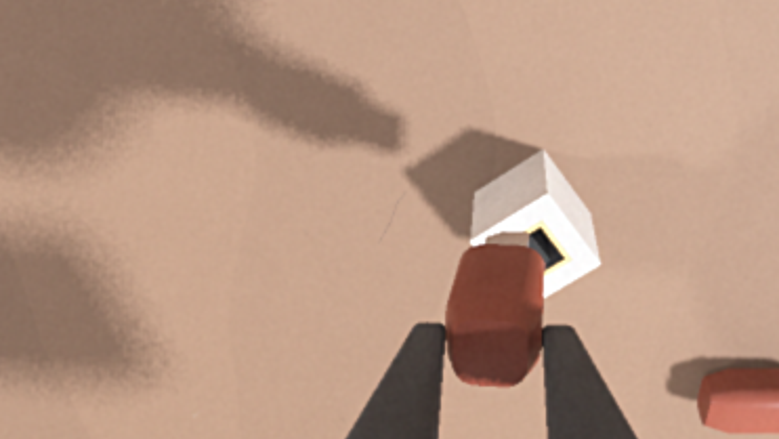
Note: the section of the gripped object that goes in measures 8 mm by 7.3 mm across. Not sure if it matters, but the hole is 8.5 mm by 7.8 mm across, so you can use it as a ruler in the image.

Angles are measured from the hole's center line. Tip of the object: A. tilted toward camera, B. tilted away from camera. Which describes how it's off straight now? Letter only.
B
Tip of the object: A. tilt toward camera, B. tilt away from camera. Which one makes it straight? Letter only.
A
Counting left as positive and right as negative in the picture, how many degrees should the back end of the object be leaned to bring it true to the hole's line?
-4°
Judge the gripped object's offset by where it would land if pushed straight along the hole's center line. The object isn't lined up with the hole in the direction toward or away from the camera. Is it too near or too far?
Too near
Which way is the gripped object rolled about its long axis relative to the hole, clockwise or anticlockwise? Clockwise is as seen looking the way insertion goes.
clockwise
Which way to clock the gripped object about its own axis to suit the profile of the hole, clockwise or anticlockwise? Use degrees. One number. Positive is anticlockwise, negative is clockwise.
+36
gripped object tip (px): (506, 252)
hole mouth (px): (536, 253)
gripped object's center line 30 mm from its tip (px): (492, 340)
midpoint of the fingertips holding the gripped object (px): (493, 333)
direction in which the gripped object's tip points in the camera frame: [0.03, -0.29, 0.96]
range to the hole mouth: 15.6 cm
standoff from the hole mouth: 12.8 mm
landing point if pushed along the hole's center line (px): (506, 217)
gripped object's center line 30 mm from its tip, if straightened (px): (507, 361)
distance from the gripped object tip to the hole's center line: 9.2 mm
